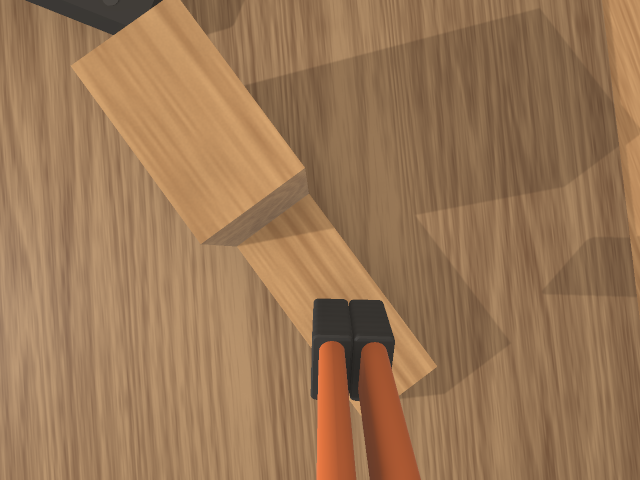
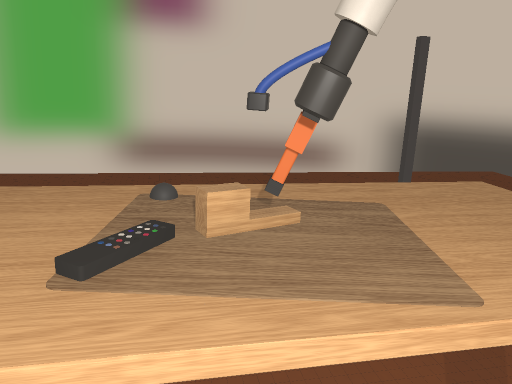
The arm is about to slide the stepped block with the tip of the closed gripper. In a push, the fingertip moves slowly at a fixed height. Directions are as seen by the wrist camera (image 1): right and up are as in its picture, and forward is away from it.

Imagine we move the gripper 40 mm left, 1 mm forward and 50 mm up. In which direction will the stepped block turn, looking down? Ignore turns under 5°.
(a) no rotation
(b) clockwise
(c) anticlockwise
a

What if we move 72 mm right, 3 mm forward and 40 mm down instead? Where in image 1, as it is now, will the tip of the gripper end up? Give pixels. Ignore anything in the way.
(562, 448)

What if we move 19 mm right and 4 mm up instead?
(405, 316)

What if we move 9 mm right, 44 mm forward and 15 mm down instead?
(359, 336)

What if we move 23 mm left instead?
(276, 328)

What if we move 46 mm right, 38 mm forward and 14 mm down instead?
(447, 338)

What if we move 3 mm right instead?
(354, 326)
